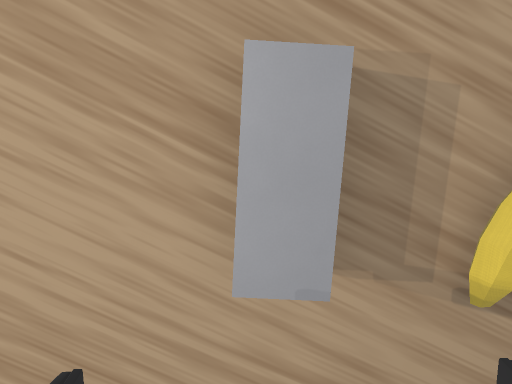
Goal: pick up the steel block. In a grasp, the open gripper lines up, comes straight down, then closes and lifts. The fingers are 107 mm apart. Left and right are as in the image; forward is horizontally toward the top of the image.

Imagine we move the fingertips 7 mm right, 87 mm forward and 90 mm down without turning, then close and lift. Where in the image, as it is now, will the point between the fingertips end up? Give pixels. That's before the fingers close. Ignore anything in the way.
[290, 66]

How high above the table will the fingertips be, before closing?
39 mm

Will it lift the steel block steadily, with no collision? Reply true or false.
false

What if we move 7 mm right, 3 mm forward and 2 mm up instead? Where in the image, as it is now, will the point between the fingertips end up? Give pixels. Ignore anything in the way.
[322, 370]

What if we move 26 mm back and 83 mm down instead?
[272, 317]

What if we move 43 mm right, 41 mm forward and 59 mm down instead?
[390, 182]

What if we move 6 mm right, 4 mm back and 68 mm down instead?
[290, 285]
